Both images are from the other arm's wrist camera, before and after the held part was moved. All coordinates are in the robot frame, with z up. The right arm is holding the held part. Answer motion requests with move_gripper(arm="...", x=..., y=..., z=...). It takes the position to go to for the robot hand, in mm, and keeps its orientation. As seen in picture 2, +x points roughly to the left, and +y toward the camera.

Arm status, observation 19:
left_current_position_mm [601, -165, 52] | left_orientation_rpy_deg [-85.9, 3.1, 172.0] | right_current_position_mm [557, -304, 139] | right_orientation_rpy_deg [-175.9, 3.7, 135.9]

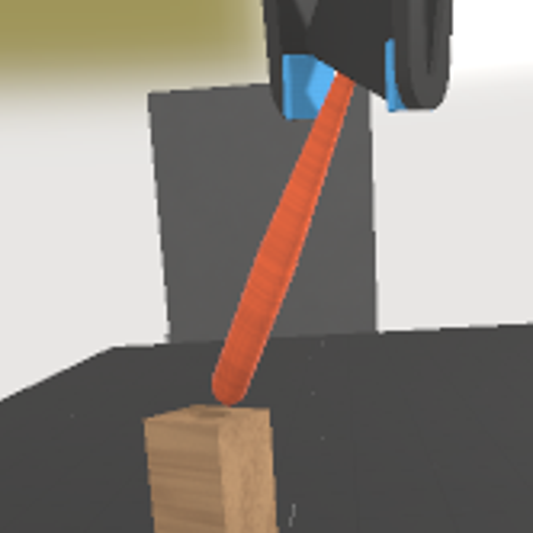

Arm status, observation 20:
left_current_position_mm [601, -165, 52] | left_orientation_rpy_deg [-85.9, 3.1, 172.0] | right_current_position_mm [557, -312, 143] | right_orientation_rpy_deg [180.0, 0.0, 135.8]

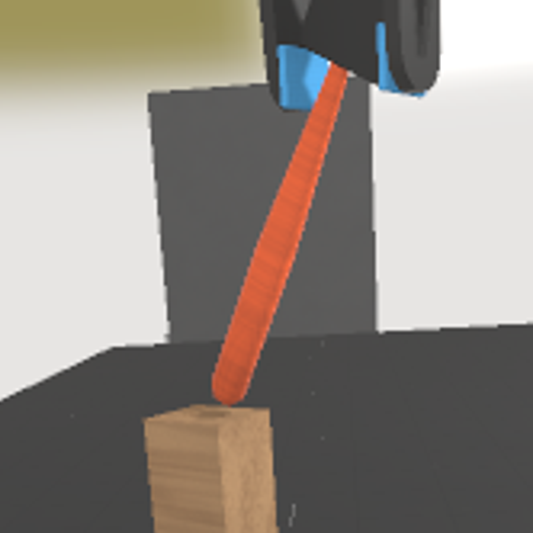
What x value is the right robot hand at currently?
557
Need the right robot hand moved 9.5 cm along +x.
move_gripper(arm="right", x=652, y=-312, z=143)
